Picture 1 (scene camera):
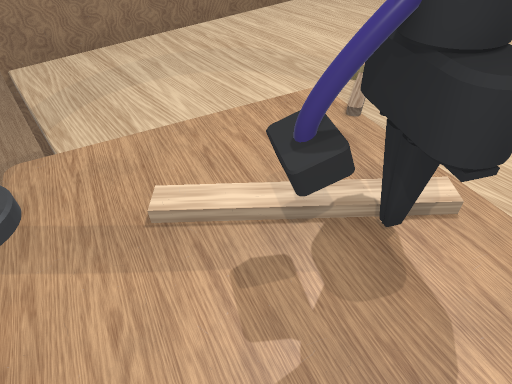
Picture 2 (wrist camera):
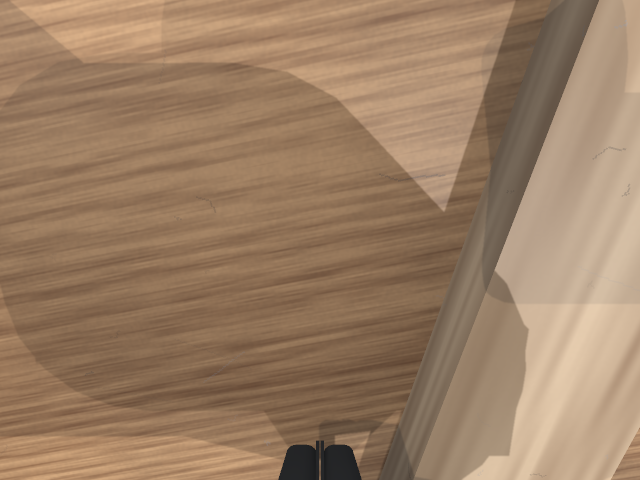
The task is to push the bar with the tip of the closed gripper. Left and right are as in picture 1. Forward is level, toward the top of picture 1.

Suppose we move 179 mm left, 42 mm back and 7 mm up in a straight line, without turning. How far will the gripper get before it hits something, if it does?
All the way
